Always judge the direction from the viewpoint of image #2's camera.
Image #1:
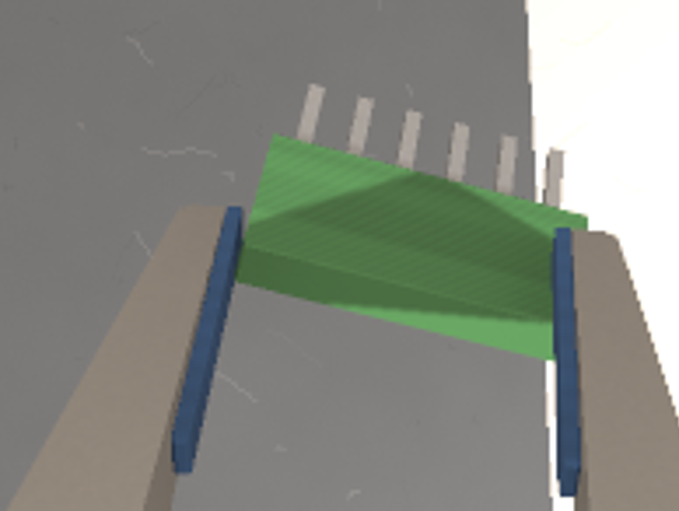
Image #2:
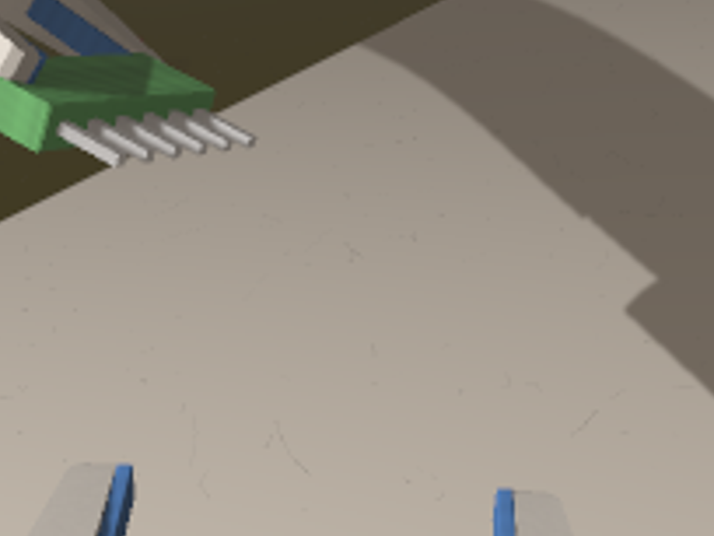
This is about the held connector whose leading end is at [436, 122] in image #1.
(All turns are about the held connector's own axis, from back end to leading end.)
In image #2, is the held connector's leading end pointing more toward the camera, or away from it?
toward
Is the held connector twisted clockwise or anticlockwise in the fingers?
anticlockwise
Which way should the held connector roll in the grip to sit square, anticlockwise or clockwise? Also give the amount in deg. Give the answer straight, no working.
clockwise, 12°
